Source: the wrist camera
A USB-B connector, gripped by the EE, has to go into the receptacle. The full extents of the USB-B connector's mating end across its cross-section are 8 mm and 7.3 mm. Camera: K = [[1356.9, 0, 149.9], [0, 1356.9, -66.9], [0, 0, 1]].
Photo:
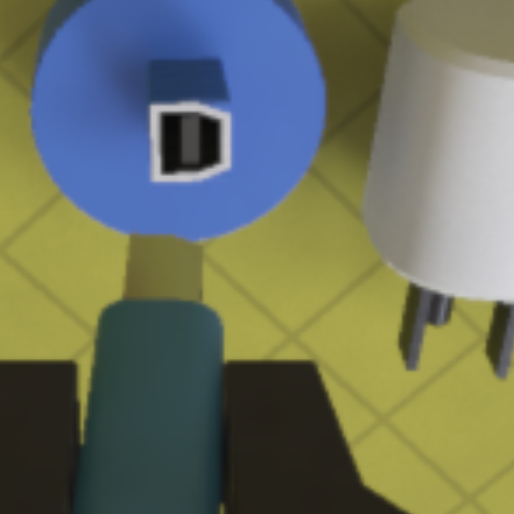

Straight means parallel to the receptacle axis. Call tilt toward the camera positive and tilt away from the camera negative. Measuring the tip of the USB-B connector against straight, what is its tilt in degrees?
+9°
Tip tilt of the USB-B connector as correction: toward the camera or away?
As correction, the tip should be tilted 9° away from the camera.
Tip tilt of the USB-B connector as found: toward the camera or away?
As found, the tip is tilted 9° toward the camera.
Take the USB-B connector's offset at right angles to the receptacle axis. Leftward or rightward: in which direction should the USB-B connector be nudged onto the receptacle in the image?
Rightward
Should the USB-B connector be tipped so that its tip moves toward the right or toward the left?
Its tip should move toward the left.
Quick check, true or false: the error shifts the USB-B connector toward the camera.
True
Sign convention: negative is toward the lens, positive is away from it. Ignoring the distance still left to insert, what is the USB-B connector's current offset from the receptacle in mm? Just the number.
-3.0
